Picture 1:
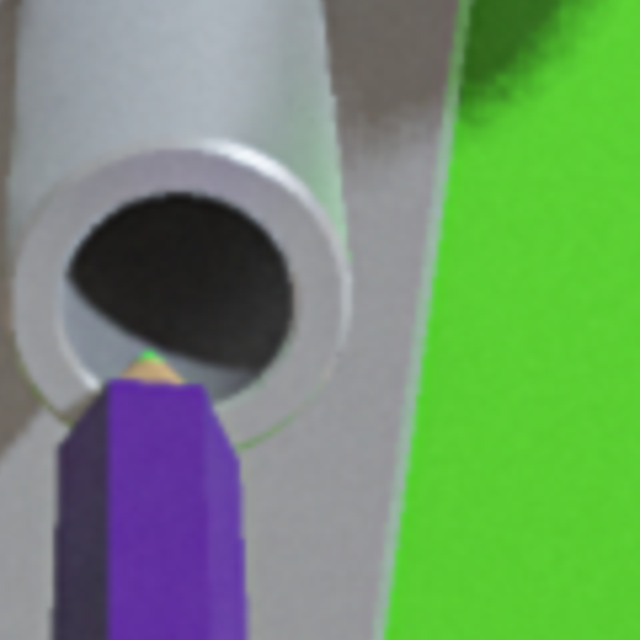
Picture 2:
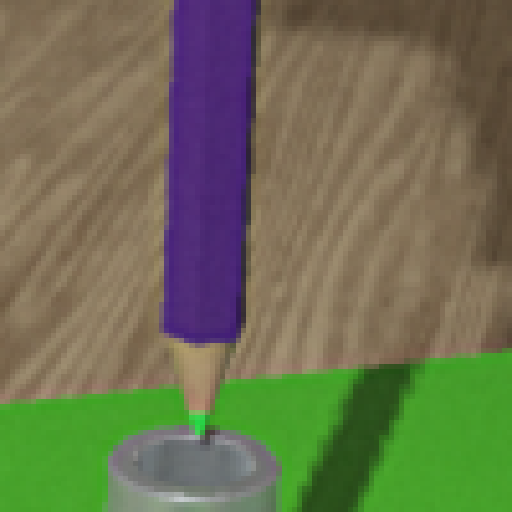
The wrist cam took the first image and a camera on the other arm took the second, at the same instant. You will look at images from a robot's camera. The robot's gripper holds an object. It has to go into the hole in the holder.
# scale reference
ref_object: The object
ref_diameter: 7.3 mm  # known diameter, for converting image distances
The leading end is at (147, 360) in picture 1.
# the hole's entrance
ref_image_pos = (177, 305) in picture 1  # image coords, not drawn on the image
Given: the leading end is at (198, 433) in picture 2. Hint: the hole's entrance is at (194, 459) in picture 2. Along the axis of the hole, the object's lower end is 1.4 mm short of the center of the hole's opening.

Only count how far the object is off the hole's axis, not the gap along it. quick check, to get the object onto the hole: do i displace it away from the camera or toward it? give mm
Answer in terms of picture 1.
toward the camera, 1.8 mm
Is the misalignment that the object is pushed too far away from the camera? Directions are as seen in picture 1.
Yes
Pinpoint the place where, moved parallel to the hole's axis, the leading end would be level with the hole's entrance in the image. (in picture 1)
(147, 346)
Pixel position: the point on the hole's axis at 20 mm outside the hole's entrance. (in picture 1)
(181, 507)
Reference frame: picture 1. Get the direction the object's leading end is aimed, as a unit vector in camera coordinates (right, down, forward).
[0.03, -0.50, 0.87]
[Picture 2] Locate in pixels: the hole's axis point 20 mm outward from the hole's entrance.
(203, 236)
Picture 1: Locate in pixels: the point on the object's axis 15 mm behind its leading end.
(149, 512)
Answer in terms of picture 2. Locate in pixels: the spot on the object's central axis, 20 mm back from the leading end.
(208, 210)
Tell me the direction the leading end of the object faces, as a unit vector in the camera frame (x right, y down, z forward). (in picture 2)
[-0.05, 0.92, 0.39]
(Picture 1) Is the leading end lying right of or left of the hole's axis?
left
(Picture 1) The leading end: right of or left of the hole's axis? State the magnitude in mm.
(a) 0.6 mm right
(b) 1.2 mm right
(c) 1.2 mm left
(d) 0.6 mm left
c
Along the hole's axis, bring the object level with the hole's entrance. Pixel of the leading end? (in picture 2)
(198, 449)
